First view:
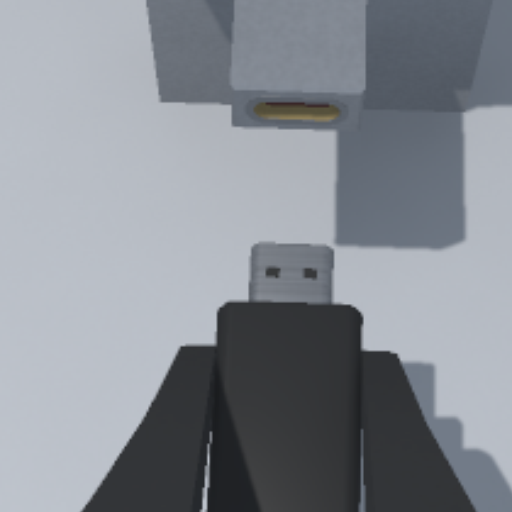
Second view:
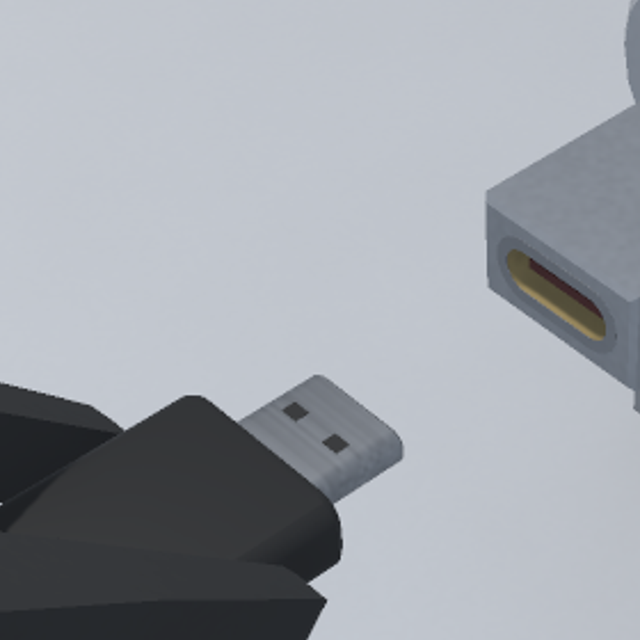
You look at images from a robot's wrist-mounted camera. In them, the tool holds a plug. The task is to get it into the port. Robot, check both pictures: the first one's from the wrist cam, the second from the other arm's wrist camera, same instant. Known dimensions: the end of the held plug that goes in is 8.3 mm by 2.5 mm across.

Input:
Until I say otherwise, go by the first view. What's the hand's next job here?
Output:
It's lined up and straight, so slide it straight in.
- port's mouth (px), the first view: [296, 110]
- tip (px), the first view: [292, 248]
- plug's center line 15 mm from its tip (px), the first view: [287, 388]
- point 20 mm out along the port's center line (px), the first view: [291, 285]
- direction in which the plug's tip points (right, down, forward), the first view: [0.03, -0.94, 0.35]
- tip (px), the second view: [360, 415]
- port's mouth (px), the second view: [556, 294]
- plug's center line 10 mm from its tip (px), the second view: [226, 499]
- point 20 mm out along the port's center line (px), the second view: [308, 449]
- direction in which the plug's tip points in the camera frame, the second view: [0.69, -0.51, 0.52]
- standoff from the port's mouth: 16 mm
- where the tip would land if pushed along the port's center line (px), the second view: [556, 292]
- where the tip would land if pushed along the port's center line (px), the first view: [297, 110]
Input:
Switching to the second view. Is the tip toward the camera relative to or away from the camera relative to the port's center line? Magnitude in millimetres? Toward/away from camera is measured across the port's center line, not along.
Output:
0 mm
